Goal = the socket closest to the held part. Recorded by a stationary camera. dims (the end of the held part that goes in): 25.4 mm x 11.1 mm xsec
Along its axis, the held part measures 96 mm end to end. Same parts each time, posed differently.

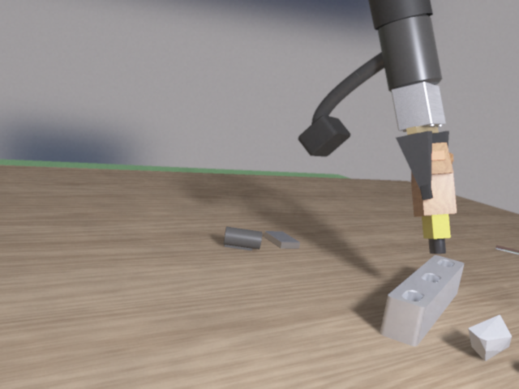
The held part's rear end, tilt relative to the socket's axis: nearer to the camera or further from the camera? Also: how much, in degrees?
11° further

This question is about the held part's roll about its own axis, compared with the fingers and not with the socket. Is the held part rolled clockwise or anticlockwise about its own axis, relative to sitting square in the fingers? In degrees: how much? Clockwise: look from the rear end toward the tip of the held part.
26° anticlockwise

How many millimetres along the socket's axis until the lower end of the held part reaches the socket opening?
24.6 mm

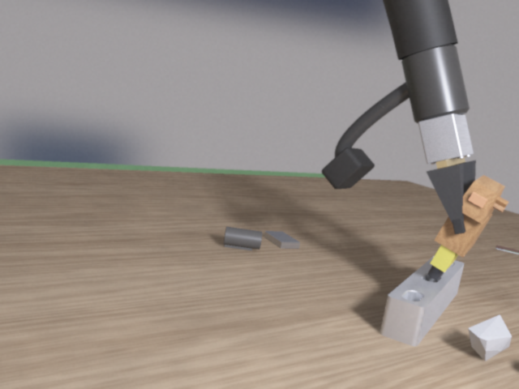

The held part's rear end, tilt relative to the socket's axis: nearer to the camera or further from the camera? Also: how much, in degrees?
5° nearer

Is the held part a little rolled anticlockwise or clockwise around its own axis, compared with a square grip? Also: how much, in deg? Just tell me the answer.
0°

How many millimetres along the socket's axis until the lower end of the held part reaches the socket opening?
3.7 mm

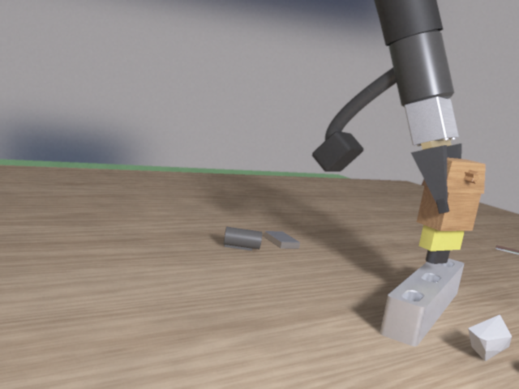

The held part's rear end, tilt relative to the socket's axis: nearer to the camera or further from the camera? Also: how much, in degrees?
0°

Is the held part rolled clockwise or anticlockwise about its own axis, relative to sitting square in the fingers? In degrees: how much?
27° clockwise

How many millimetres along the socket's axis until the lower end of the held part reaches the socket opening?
12.6 mm

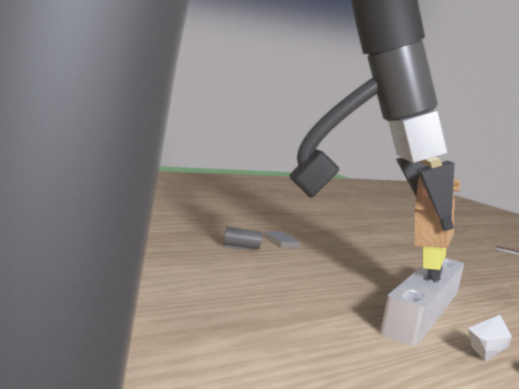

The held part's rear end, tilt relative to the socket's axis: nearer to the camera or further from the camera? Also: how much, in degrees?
5° nearer

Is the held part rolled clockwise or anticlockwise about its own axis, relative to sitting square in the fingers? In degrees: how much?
25° clockwise

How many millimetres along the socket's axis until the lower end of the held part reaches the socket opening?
2.0 mm

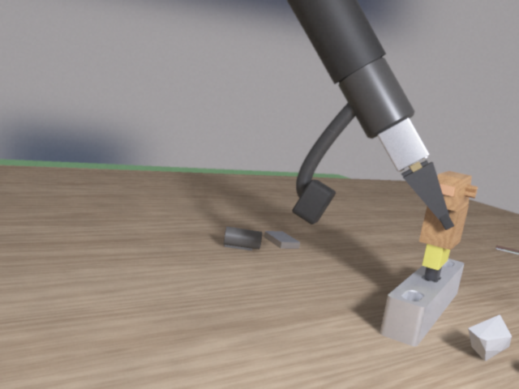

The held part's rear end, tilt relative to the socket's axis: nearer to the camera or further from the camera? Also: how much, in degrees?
0°

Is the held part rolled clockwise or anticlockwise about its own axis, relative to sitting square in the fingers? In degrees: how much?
16° clockwise

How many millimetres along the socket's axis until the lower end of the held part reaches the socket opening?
0.2 mm

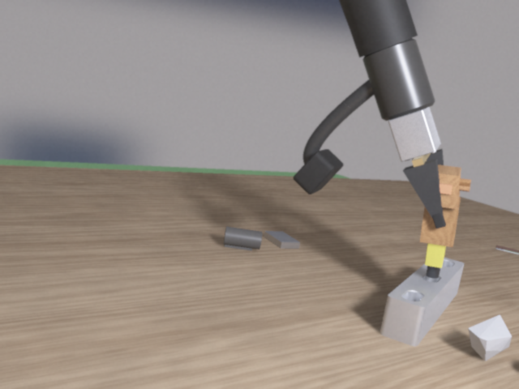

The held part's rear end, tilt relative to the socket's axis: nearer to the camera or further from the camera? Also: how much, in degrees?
4° nearer

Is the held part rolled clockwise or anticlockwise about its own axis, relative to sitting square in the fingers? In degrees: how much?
0°

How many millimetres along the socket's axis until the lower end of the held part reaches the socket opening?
4.3 mm

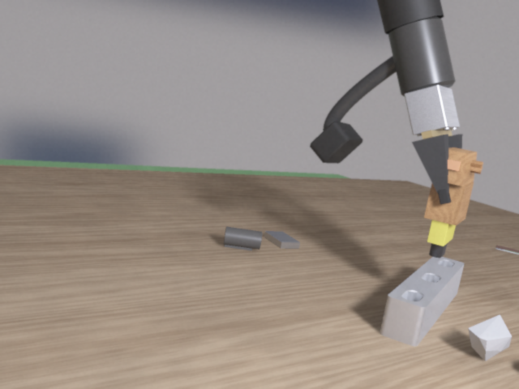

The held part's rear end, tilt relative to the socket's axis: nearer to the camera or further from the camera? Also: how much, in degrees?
0°

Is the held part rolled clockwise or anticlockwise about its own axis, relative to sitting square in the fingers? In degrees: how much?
0°

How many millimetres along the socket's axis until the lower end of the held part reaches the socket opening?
22.0 mm

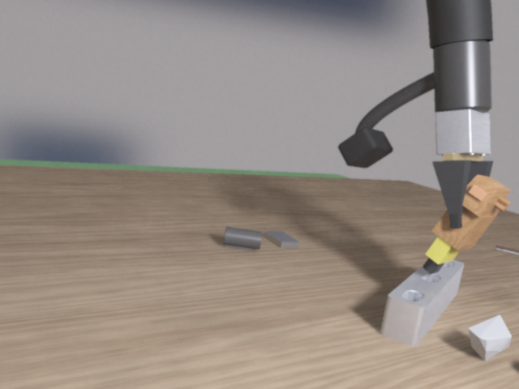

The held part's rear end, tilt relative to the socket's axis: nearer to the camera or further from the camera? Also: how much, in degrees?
2° nearer

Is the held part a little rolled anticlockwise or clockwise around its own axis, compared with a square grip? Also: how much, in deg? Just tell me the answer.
1° clockwise

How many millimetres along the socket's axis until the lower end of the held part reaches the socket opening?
7.3 mm
